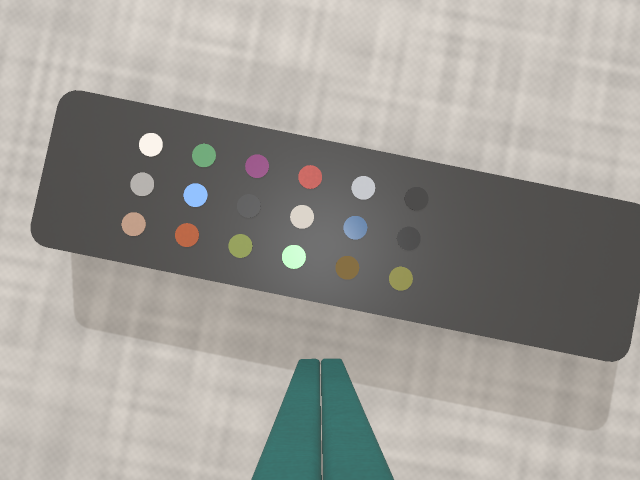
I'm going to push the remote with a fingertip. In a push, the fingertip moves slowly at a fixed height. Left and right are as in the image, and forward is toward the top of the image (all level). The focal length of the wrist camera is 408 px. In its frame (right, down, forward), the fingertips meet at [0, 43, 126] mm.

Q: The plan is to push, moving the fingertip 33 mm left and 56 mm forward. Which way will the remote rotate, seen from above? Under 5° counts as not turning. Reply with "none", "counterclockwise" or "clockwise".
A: clockwise

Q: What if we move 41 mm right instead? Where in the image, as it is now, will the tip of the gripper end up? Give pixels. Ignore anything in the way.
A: [451, 379]

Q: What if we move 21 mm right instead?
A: [390, 379]

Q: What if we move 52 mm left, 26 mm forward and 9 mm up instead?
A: [140, 299]
